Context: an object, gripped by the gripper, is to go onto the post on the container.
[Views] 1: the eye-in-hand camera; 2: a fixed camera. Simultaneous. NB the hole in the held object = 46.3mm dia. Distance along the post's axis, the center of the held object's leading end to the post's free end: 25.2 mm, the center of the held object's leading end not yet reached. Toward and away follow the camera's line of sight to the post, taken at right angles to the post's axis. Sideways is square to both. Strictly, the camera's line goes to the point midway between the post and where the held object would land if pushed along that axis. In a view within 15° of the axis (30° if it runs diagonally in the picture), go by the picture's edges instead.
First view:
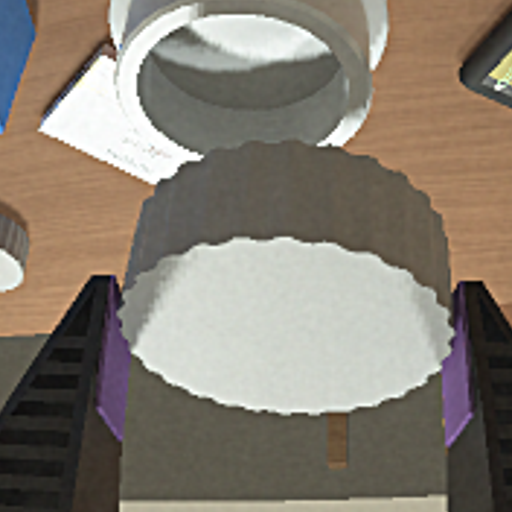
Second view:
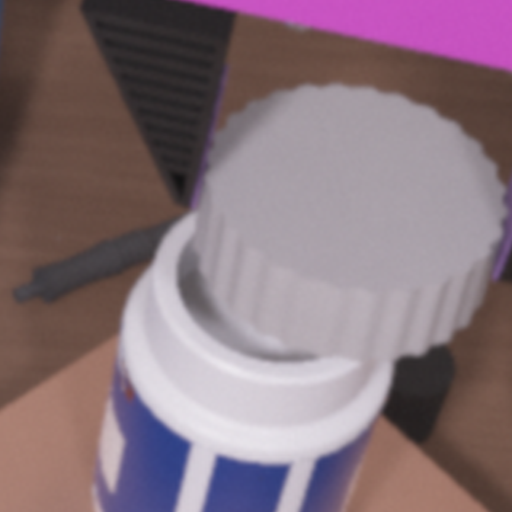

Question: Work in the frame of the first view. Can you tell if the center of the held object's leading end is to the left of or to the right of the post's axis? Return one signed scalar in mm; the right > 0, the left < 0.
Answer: 9.5

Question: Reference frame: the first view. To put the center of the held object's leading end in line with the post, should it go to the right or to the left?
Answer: Left

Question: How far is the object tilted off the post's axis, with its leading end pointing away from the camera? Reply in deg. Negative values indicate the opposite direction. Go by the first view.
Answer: 4

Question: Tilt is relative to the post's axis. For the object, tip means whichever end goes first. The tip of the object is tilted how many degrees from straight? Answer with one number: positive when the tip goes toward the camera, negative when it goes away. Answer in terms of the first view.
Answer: -4°

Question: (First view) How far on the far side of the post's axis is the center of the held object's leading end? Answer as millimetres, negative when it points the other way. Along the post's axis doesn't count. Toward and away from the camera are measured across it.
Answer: 9.8

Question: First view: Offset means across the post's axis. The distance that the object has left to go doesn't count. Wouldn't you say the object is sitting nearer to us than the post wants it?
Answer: No
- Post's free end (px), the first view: (242, 96)
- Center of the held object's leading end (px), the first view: (291, 251)
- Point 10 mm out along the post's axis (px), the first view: (238, 139)
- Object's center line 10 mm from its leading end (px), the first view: (287, 302)
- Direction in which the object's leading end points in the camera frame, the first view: [0.07, -0.86, 0.51]
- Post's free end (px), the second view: (272, 284)
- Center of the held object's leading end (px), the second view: (338, 252)
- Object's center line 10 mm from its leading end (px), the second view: (347, 212)
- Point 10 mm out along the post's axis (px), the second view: (281, 251)
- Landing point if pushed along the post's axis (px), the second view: (313, 337)
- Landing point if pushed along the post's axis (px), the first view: (294, 135)

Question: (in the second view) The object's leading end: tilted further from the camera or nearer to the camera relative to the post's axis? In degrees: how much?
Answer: 4° nearer

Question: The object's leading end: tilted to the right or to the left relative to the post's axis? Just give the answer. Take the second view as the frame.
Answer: Right

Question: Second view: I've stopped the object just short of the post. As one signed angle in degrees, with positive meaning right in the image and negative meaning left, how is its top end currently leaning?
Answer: -3°
